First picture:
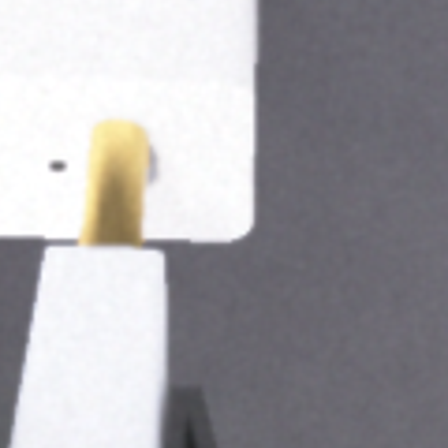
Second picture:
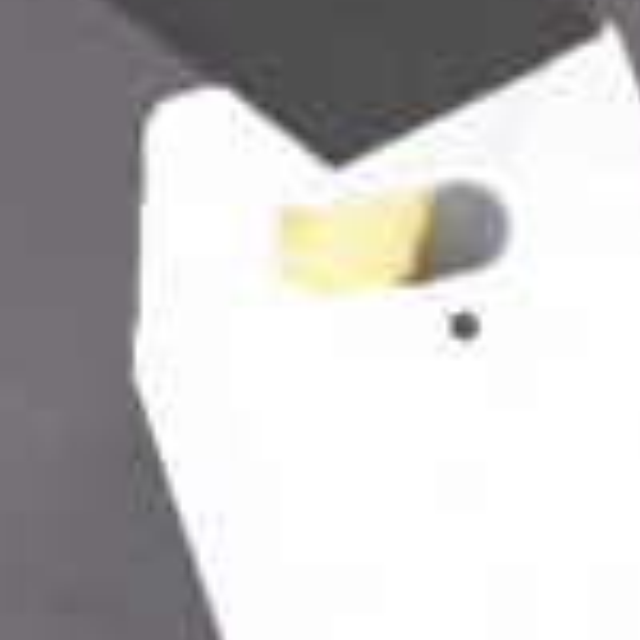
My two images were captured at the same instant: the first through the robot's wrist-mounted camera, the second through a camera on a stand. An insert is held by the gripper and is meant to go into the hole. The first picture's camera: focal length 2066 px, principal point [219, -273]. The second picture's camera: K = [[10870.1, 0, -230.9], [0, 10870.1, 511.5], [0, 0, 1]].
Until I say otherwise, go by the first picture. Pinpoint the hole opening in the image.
[124, 166]

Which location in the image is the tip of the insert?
[119, 140]

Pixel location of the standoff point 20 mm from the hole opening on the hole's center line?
[109, 372]

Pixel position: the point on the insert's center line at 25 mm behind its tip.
[95, 416]

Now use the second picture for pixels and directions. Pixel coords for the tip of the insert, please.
[343, 252]

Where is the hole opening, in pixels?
[429, 231]

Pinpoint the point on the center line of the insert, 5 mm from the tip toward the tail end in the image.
[354, 199]

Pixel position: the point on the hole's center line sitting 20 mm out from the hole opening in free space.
[450, 14]

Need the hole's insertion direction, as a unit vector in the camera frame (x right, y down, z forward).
[0.00, 0.51, 0.86]

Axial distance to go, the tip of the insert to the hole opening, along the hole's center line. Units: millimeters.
0.4 mm

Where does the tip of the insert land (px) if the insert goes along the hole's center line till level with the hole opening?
[342, 256]

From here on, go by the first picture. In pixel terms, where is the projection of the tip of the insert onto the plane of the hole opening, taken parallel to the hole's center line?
[119, 136]

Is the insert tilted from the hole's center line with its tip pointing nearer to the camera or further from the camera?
Nearer

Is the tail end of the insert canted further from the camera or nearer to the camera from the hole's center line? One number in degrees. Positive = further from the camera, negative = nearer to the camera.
+4

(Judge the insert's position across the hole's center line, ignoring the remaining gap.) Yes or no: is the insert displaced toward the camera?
Yes
